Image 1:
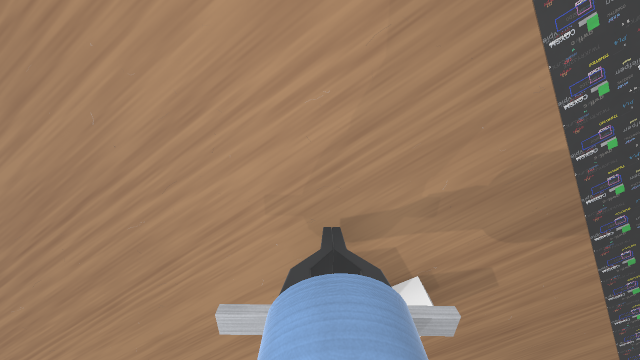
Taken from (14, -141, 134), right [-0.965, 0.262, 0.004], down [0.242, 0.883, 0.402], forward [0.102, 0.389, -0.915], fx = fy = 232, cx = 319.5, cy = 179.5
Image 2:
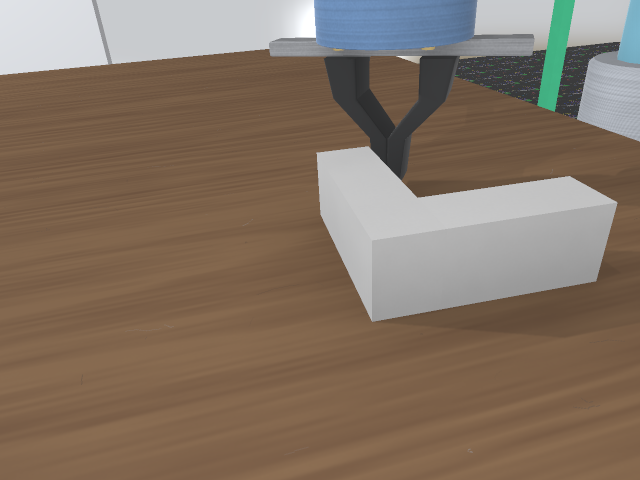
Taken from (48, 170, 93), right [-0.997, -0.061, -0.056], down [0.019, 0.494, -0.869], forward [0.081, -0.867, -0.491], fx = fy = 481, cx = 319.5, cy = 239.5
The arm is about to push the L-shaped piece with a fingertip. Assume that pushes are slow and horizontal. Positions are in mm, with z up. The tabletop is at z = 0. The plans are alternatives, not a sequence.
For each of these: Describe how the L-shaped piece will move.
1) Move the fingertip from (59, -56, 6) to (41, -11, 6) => It slides along with almost no turn.
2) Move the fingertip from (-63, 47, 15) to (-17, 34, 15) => It slides along with almost no turn.
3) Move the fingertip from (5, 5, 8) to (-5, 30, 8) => It slides, and turns clockwise by about 25° (seen from above).
